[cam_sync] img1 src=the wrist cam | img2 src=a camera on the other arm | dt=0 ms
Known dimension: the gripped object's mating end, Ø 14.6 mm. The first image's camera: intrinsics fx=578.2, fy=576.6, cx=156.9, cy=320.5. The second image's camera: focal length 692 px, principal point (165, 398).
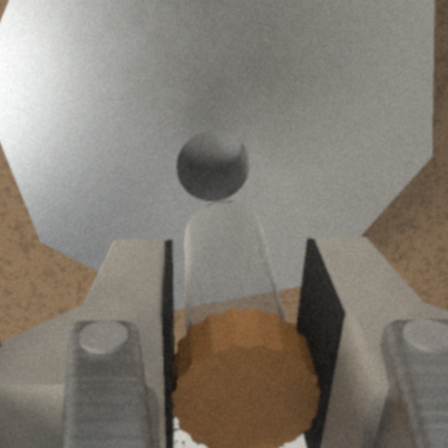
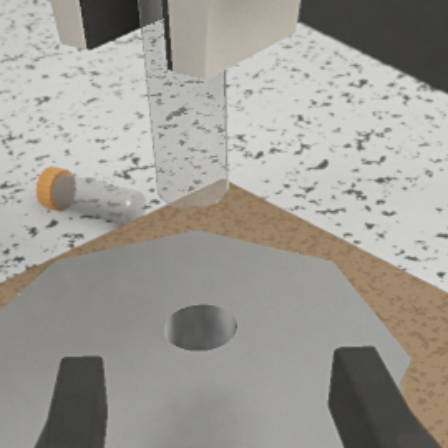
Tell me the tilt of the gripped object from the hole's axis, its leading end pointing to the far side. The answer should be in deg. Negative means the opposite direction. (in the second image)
0

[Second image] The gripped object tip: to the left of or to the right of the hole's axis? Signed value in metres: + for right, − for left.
+0.0003

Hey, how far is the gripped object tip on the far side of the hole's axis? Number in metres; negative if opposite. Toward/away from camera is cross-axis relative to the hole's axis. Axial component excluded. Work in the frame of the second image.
+0.0010

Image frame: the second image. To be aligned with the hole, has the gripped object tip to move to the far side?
No
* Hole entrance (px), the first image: (213, 167)
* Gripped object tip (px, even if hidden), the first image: (223, 234)
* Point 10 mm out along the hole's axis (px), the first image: (214, 182)
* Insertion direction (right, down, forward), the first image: [0.04, -0.57, 0.82]
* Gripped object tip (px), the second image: (193, 192)
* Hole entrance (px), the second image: (200, 327)
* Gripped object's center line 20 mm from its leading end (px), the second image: (187, 93)
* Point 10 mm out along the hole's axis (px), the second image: (198, 293)
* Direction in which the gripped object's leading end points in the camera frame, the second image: [0.08, 0.71, 0.70]
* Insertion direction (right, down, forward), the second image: [0.08, 0.71, 0.70]
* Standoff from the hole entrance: 0.0347 m
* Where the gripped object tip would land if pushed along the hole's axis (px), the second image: (201, 324)
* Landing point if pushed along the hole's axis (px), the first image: (214, 170)

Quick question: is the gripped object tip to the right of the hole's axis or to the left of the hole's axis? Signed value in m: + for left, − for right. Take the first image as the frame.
-0.0003

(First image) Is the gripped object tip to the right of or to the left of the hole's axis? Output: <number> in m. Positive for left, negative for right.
-0.0003
